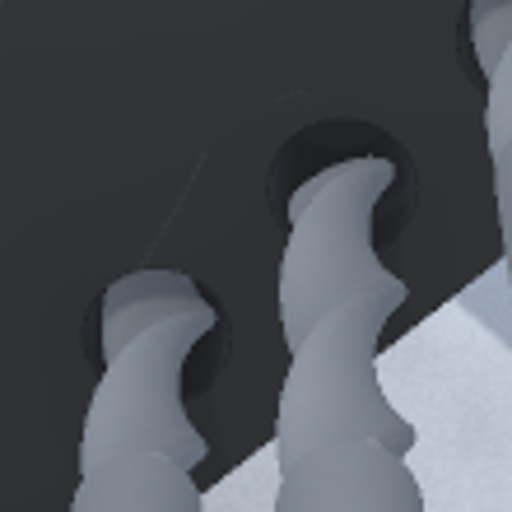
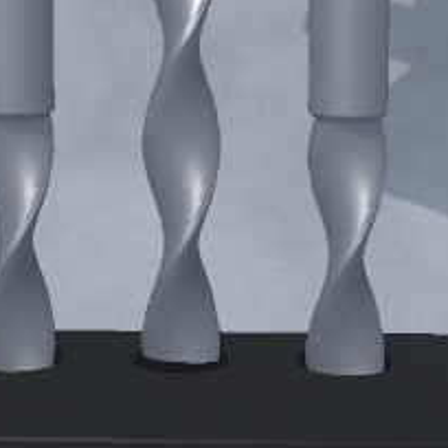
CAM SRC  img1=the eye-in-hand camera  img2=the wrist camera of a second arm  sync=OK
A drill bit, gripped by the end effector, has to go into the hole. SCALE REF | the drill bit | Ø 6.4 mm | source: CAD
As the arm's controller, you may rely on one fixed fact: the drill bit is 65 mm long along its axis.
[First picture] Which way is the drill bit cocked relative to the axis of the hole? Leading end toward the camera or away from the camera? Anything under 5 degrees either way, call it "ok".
ok
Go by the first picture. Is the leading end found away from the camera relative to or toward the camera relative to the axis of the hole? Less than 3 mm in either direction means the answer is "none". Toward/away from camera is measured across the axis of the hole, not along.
none
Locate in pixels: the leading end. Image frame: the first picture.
(340, 190)
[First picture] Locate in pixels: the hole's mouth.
(342, 189)
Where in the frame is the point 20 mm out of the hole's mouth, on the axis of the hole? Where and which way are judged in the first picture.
(347, 345)
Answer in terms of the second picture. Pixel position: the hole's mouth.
(179, 358)
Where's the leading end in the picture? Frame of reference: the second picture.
(180, 357)
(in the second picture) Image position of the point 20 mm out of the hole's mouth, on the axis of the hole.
(180, 114)
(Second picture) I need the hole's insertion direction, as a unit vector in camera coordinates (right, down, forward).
[0.00, 1.00, 0.09]
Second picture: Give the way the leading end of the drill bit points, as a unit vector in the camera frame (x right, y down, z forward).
[0.00, 1.00, 0.09]
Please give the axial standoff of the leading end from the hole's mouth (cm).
0.02 cm
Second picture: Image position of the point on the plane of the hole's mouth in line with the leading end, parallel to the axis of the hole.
(180, 358)
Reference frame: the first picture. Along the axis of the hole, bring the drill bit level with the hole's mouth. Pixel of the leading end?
(340, 189)
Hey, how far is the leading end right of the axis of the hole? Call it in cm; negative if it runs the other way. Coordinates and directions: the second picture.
0.01
